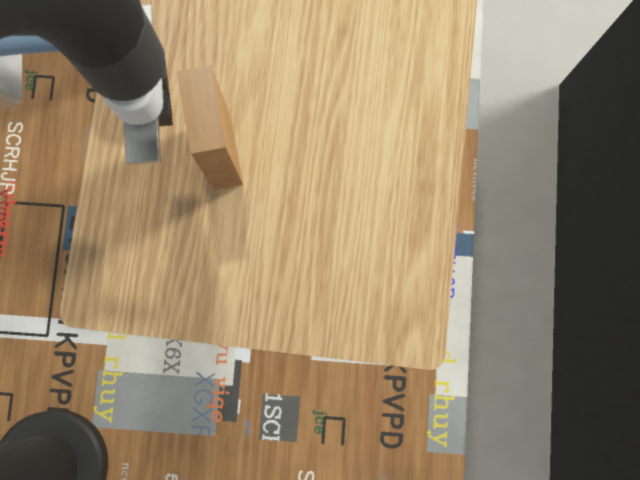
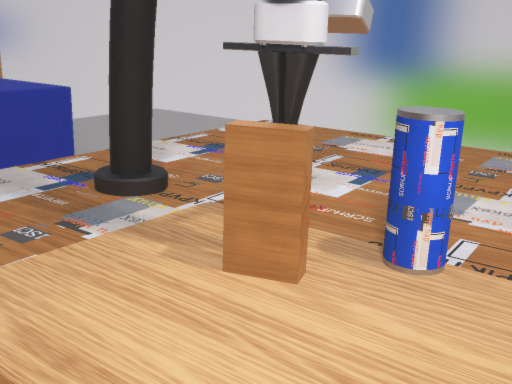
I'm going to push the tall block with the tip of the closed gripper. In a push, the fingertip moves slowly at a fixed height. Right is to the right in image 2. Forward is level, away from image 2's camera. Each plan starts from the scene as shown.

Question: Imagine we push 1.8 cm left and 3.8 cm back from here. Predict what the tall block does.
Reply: It starts to tip over.

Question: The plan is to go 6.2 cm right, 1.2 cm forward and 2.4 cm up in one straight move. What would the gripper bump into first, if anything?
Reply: Nothing

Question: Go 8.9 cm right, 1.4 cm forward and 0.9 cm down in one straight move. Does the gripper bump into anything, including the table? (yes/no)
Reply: yes

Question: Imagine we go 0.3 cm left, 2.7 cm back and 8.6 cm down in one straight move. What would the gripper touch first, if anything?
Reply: The tall block
